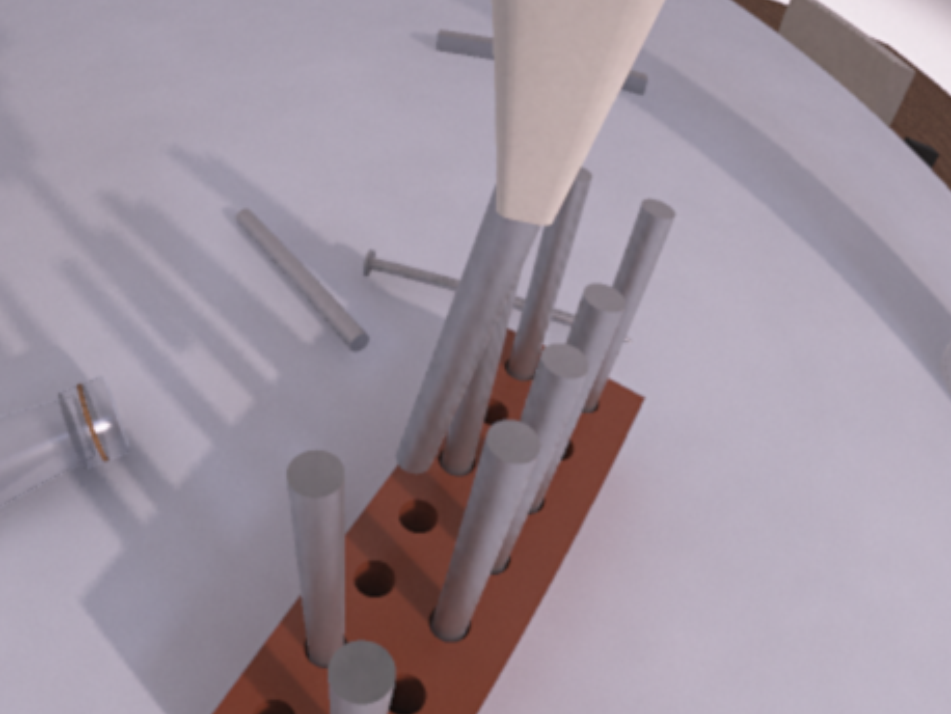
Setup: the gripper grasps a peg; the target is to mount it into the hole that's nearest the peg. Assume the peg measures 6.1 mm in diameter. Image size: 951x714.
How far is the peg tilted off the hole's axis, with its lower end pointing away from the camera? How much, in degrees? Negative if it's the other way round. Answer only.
3
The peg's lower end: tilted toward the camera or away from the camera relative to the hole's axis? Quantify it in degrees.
3 deg away
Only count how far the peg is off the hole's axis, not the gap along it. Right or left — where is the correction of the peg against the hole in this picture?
Right
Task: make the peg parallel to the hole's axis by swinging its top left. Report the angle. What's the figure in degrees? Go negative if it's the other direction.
8
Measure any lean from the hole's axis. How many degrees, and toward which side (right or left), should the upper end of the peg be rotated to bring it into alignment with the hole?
8° to the left
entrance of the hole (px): (418, 516)
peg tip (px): (413, 457)
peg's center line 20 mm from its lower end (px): (444, 385)
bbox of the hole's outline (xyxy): [398, 499, 438, 533]
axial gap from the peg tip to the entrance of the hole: 17.8 mm
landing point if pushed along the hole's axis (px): (405, 514)
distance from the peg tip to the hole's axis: 2.4 mm
